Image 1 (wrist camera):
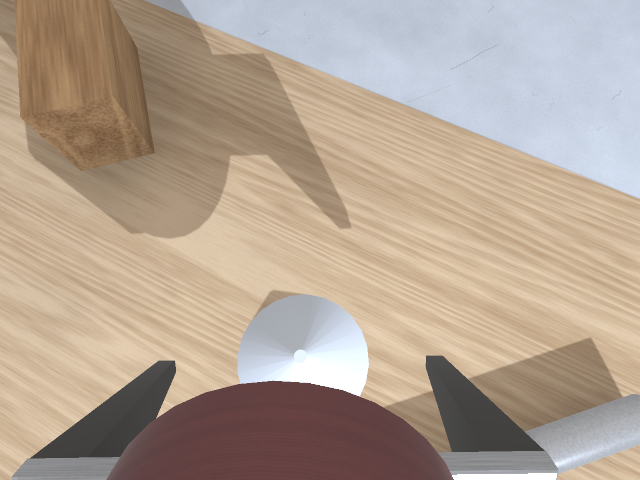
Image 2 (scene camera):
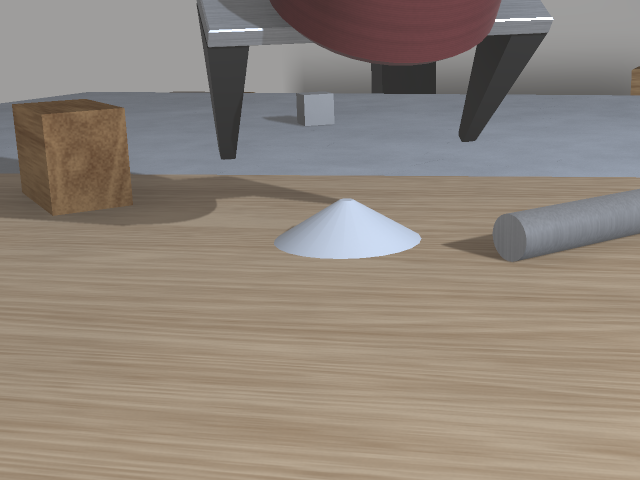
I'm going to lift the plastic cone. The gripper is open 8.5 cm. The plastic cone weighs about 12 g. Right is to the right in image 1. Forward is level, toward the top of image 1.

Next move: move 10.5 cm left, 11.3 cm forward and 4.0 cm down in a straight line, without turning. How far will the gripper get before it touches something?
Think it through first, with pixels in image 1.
Path of the gripper's tip: [300, 363] to [104, 142]
Height above the table: 3.5 cm to -0.5 cm
After 13.7 cm, a finger hits the table at [210, 165].
Answer: About 13.7 cm
